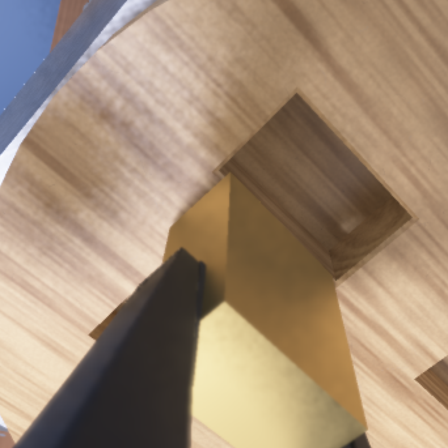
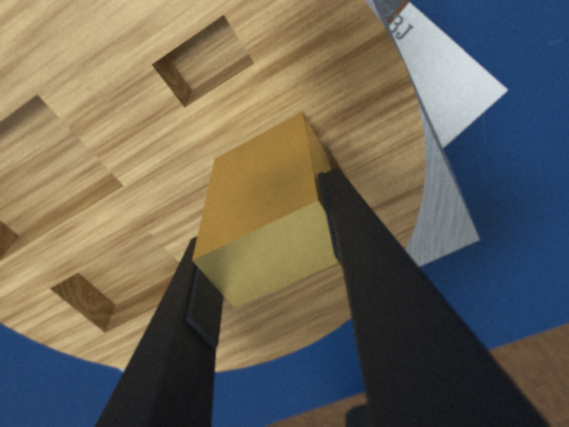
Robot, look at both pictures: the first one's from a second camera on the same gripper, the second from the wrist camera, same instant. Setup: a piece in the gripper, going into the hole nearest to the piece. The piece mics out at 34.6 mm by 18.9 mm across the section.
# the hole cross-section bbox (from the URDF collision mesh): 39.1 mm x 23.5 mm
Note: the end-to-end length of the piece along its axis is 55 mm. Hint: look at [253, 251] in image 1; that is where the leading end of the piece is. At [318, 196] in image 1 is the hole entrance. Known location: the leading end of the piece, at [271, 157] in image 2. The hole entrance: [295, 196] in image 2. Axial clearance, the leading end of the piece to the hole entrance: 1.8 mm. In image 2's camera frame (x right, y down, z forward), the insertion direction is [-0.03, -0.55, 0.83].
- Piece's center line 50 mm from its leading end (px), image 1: [256, 384]
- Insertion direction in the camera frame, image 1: [-0.03, -0.55, 0.83]
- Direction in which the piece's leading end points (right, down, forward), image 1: [-0.04, -0.56, 0.83]
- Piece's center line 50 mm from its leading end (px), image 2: [272, 246]
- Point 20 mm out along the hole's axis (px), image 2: [299, 227]
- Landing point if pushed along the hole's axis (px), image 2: [271, 155]
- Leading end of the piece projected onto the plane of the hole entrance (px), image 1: [253, 248]
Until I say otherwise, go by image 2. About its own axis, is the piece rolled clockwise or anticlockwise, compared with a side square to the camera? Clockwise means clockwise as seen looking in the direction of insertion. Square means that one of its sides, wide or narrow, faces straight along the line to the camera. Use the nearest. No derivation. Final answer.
Anticlockwise
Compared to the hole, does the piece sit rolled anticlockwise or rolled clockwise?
Clockwise
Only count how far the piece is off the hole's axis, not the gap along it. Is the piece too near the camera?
Yes
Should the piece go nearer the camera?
No
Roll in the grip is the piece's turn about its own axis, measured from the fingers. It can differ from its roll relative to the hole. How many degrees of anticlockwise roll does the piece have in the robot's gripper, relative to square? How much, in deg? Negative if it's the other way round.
0
